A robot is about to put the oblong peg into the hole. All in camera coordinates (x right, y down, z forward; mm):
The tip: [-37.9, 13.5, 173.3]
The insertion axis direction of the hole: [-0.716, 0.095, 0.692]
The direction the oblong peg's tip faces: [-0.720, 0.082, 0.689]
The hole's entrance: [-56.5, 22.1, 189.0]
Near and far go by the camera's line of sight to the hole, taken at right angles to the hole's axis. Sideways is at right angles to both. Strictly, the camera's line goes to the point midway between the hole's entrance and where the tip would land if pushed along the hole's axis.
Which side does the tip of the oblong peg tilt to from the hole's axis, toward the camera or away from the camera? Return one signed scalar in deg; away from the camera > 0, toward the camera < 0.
0

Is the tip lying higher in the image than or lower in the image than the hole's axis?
higher

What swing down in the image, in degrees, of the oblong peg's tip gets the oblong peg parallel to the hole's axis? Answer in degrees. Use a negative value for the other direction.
1

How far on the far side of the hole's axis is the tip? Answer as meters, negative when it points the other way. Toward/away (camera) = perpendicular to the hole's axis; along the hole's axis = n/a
0.001
